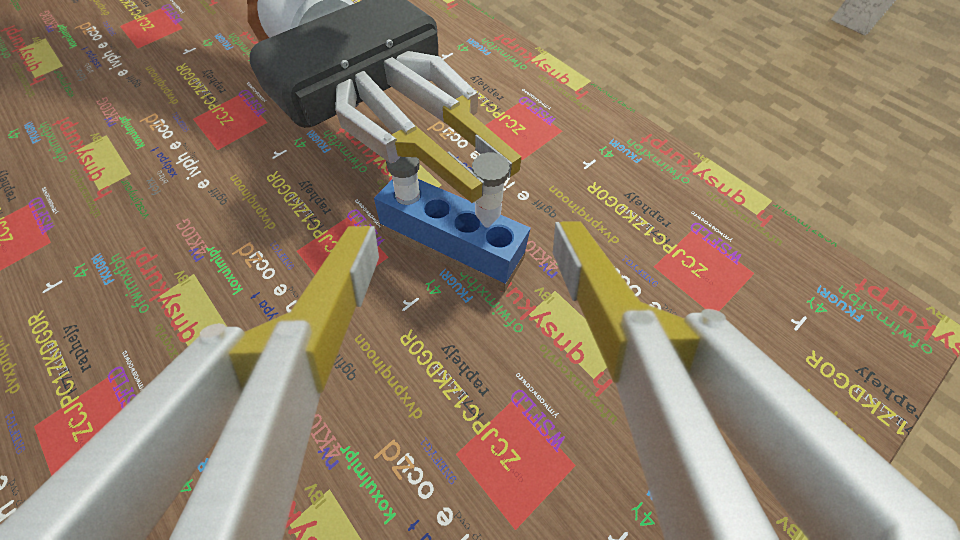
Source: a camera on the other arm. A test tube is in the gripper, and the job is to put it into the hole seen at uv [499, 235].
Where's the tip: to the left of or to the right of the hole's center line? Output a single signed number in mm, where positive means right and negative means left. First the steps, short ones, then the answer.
Tip at [487, 225], hole at [499, 235]
Gap along the axis ≈ 0.3 mm
Pushed straight in, it lands at [487, 225]
Its miss has a component of 13.4 px left
Scale that way ≈ 1.5 px/mm
Offset = 13.4 / 1.5 = 8.9 mm
=> -8.9
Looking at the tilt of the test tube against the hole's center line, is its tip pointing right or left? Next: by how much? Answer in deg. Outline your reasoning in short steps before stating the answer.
Tip at [487, 225]
50 mm back along its center line: [490, 173]
If it were straight, that would be at [492, 168]
The difference has a component of 1.2 px left
At about 1.75 px/mm, that's 1.2 / 1.75 = 0.7 mm
Its tail end leans asin(0.7 / 50) = 1° that way, so its tip points right
=> 1° right
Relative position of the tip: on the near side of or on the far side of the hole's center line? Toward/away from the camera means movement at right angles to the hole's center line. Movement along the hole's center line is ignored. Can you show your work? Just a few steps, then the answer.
Tip at [487, 225], hole at [499, 235]
Gap along the axis ≈ 0.3 mm
Pushed straight in, it lands at [487, 225]
Its miss has a component of 9.1 px to the far side
Scale that way ≈ 1.16 px/mm
Offset = 9.1 / 1.16 = 7.8 mm
=> Far side
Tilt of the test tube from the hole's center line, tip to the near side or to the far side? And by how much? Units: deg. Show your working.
Tip at [487, 225]
50 mm back along its center line: [490, 173]
If it were straight, that would be at [492, 168]
The difference has a component of 4.3 px to the near side
At about 1.22 px/mm, that's 4.3 / 1.22 = 3.5 mm
Its tail end leans asin(3.5 / 50) = 4° that way, so its tip points to the far side
=> 4° to the far side
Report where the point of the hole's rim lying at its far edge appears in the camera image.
[500, 225]
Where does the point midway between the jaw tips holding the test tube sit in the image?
[496, 179]
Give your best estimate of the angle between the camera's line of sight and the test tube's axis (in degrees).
36
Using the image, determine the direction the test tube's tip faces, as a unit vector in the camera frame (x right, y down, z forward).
[-0.02, 0.50, 0.87]
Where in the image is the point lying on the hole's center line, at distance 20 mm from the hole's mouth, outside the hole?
[502, 215]
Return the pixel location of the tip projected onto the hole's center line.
[499, 235]
